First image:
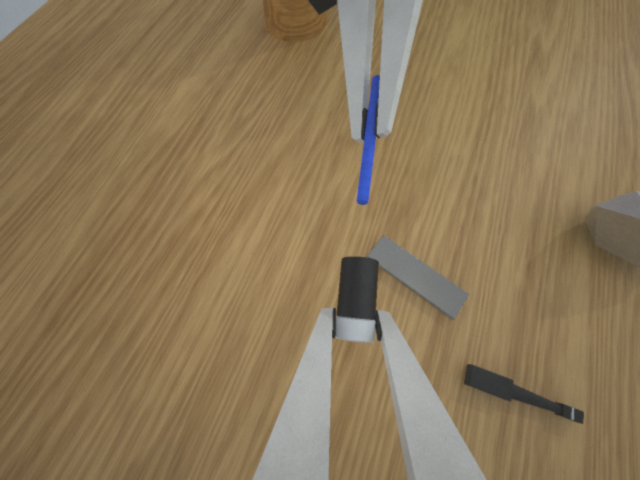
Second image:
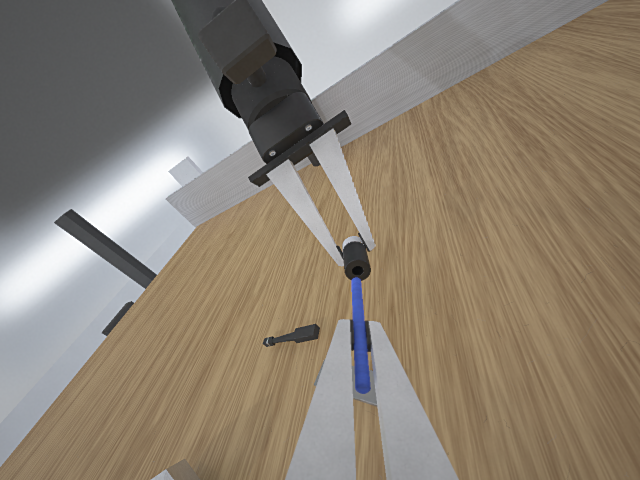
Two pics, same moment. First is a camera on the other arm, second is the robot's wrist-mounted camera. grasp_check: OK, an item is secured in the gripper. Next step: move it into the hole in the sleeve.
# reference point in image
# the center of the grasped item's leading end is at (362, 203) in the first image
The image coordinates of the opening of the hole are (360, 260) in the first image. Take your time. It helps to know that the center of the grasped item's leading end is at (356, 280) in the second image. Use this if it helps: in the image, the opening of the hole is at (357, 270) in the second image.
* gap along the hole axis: 24.2 mm
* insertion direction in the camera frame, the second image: [0.01, -0.45, 0.90]
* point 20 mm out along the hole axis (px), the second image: (360, 289)
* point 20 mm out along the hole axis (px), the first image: (363, 219)
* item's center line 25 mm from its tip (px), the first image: (368, 153)
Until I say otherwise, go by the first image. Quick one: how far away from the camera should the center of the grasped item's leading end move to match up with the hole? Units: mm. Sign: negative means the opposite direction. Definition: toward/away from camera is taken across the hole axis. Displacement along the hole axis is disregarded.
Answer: 9.6
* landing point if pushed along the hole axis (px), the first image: (358, 255)
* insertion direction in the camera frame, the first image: [-0.10, 0.97, -0.24]
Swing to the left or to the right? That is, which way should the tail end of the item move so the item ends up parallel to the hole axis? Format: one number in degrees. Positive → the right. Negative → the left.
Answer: -2
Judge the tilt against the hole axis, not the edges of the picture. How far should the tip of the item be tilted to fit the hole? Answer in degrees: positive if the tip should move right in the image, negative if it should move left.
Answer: +2°
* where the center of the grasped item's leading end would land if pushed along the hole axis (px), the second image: (352, 259)
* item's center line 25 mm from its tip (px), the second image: (358, 310)
